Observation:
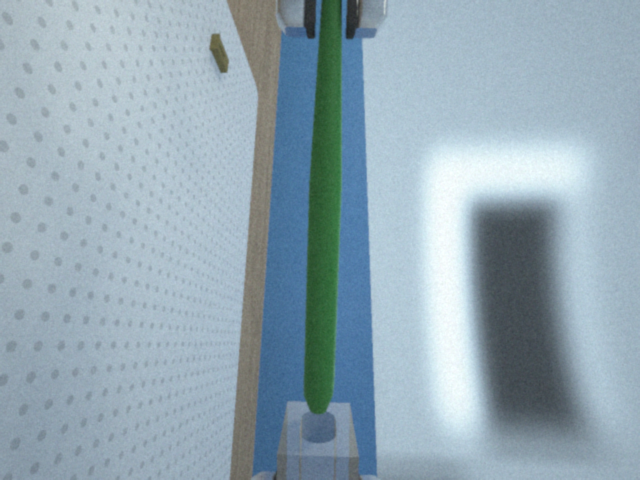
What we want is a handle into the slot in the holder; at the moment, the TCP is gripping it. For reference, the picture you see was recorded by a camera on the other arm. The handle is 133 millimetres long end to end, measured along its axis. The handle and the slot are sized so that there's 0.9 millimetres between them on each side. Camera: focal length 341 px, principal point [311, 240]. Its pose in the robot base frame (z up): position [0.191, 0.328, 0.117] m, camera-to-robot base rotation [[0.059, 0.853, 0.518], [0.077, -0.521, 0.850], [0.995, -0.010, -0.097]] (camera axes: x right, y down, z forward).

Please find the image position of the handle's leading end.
[318, 404]
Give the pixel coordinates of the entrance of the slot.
[318, 425]
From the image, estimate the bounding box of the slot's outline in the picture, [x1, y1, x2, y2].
[299, 410, 336, 443]
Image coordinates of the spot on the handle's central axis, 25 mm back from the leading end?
[322, 291]
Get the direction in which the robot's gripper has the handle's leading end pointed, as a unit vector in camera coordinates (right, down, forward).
[-0.03, 0.99, 0.11]
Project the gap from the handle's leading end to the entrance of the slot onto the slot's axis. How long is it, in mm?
5.9 mm
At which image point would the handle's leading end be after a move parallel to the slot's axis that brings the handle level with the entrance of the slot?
[318, 432]
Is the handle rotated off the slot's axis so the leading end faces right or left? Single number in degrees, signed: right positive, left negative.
-1
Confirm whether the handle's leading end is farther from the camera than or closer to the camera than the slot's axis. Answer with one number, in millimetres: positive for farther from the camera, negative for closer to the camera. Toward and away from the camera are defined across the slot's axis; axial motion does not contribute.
-2.6
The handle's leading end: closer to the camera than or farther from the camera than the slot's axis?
closer
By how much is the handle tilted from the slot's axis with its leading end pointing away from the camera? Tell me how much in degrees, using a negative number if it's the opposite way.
5
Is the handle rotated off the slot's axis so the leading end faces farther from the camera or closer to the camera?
farther
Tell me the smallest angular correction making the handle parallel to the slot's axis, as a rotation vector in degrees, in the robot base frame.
[-1, -1, -5]
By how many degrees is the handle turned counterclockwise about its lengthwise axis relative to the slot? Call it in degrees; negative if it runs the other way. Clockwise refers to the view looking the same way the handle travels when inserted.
-5
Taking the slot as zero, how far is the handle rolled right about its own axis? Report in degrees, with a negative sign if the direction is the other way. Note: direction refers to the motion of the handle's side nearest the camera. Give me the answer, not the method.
-5
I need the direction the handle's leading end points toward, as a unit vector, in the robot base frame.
[0.90, -0.43, -0.05]
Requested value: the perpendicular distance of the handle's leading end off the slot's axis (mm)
2.6
